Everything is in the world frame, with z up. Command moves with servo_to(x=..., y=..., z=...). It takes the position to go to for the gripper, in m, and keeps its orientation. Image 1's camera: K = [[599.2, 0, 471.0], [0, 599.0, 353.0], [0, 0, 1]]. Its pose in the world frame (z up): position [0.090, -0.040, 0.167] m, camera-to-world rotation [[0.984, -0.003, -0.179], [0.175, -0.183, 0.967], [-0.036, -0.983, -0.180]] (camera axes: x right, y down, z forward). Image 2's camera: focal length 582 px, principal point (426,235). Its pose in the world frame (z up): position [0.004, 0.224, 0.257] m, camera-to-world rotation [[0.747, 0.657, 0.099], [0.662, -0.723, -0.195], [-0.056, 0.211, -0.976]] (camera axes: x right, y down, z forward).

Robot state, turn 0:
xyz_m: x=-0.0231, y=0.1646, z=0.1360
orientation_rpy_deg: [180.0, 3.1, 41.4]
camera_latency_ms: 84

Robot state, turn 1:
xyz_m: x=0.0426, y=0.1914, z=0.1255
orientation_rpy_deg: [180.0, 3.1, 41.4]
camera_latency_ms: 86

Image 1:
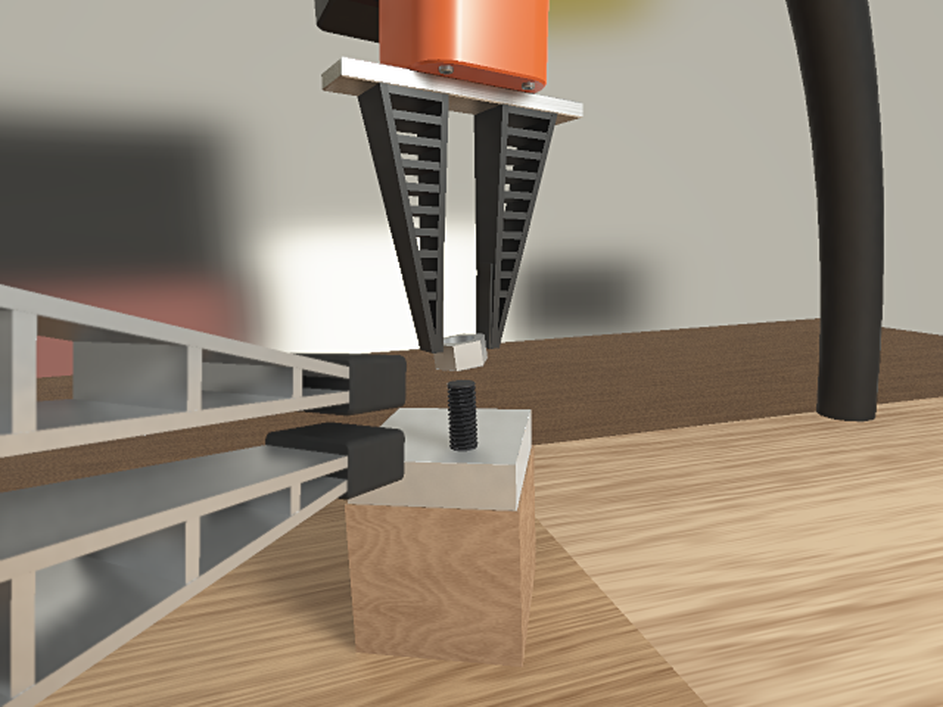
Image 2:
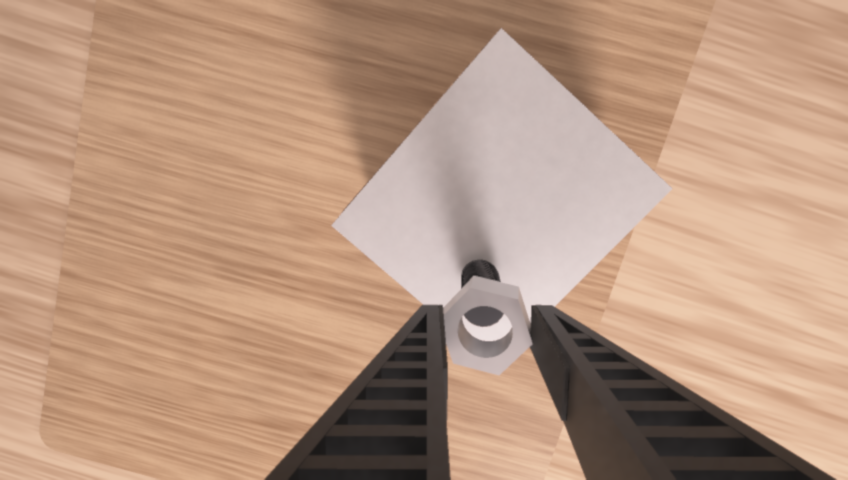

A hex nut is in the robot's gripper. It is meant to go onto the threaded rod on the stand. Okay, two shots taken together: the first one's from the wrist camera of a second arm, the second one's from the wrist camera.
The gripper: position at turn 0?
x=-0.0231, y=0.1646, z=0.1360

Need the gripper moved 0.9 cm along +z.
servo_to(x=0.0426, y=0.1914, z=0.1345)
